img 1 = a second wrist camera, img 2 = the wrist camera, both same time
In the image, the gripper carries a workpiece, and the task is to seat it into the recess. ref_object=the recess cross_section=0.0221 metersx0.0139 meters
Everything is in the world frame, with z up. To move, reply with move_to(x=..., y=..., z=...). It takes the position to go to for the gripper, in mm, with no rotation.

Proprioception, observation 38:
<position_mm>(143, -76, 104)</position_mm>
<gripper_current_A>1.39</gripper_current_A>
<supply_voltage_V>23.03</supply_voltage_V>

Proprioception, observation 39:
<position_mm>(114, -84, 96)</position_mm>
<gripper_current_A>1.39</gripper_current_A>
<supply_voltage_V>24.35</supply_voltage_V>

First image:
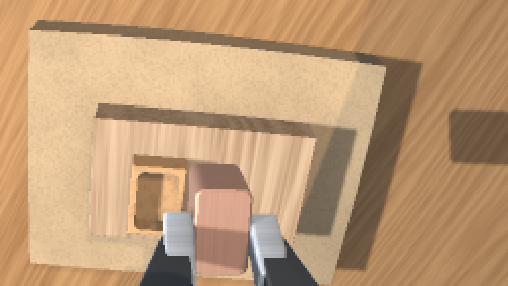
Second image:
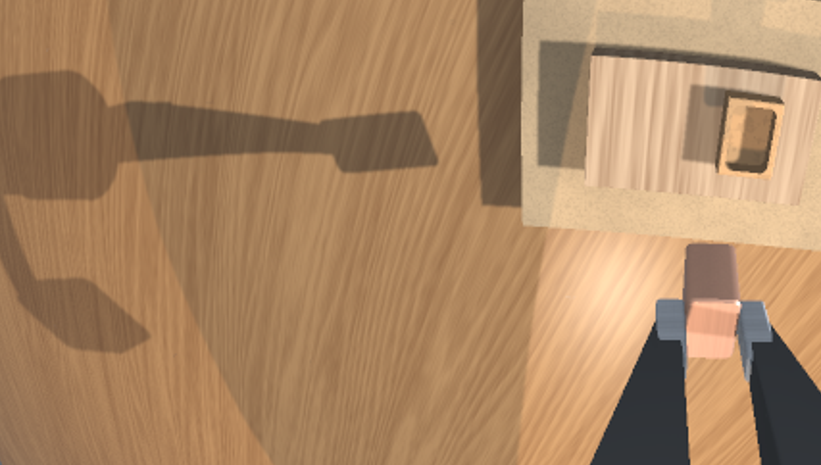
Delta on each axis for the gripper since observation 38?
(-29, -8, -8)
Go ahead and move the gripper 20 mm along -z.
move_to(x=114, y=-84, z=76)
